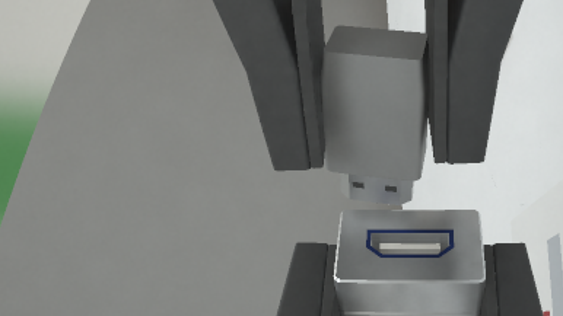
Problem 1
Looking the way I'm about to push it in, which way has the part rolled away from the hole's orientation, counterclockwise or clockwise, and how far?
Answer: Clockwise, 7°.

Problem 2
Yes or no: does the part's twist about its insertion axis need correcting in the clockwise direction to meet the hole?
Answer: No

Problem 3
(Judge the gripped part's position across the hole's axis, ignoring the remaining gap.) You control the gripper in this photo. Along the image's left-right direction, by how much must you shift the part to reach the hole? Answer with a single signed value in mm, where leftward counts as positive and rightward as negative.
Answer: -6.0 mm

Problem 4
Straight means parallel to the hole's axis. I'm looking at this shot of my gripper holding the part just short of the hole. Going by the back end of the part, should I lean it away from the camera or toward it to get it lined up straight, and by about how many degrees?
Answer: Toward the camera, 4°

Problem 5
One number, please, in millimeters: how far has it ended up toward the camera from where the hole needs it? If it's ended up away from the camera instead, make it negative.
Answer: -10.7 mm

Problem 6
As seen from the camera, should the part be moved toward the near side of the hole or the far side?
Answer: near

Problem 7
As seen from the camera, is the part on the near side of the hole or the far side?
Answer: far

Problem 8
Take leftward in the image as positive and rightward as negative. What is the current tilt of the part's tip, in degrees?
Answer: 2°

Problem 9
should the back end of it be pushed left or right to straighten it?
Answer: left
